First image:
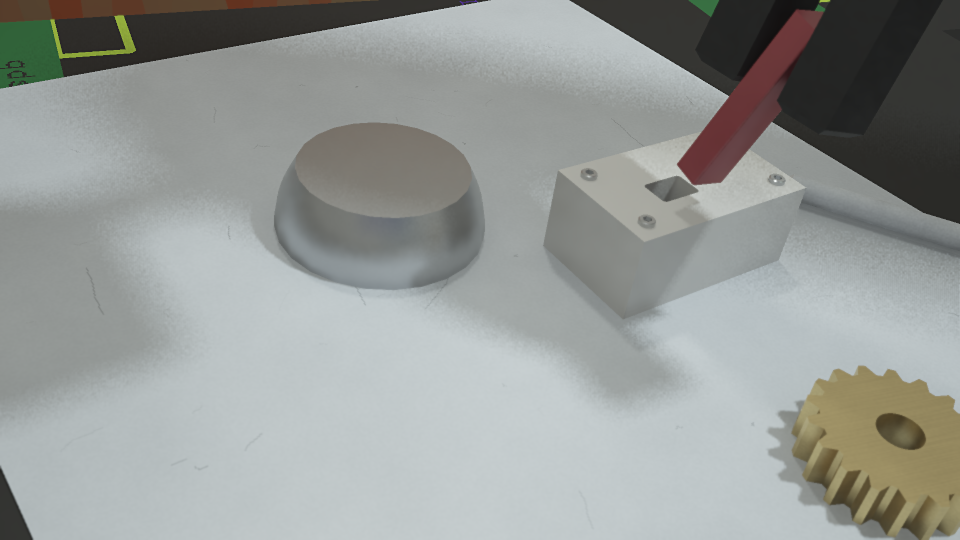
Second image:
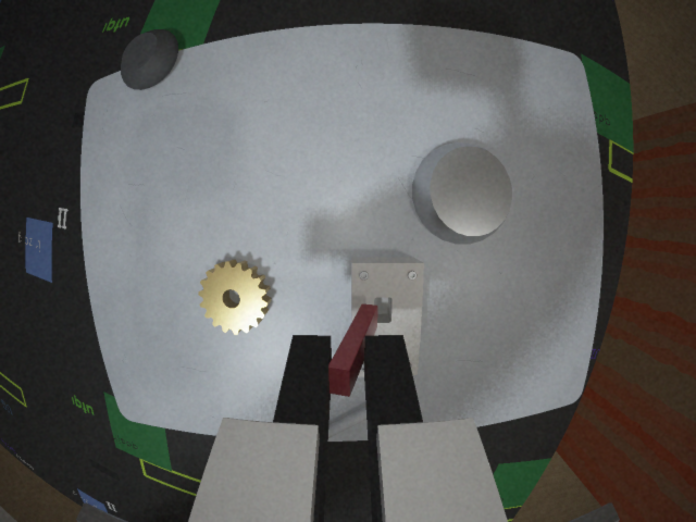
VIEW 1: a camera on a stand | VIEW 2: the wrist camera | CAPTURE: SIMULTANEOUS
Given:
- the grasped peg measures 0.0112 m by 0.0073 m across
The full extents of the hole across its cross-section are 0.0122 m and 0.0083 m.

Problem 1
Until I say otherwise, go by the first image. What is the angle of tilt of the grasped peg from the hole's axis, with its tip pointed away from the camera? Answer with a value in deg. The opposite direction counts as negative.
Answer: 1
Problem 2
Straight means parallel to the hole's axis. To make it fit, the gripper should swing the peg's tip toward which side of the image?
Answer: Right
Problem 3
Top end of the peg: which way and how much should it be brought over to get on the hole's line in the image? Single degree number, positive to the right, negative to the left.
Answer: -19°
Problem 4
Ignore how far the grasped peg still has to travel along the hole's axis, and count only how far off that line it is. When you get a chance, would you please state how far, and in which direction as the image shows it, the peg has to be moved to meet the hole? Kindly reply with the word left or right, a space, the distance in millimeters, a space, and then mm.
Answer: left 5.4 mm
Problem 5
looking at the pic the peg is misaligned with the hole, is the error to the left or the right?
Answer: to the right
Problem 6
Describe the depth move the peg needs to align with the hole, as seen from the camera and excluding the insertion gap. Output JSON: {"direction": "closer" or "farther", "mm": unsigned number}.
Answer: {"direction": "farther", "mm": 4.3}
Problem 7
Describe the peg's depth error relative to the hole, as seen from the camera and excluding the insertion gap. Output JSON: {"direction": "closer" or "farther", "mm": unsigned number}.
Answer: {"direction": "closer", "mm": 4.3}
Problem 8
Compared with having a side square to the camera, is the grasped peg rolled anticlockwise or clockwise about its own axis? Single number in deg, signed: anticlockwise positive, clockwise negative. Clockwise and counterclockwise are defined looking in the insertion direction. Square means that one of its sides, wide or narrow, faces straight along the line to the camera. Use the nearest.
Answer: -27
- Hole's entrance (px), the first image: [671, 188]
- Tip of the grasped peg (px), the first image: [699, 173]
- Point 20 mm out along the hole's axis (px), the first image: [691, 118]
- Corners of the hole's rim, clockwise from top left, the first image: [642, 185], [678, 174], [700, 191], [664, 202]
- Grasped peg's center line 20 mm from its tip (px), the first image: [749, 111]
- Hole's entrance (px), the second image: [383, 310]
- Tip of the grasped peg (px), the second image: [369, 315]
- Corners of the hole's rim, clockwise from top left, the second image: [374, 297], [392, 297], [391, 322], [373, 322]
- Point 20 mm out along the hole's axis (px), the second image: [388, 324]
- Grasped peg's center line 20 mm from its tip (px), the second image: [358, 340]
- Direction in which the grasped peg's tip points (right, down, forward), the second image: [0.27, -0.31, 0.91]
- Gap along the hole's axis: 8.6 mm
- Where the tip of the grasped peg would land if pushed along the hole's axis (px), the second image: [368, 310]
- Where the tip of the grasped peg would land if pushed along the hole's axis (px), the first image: [690, 202]
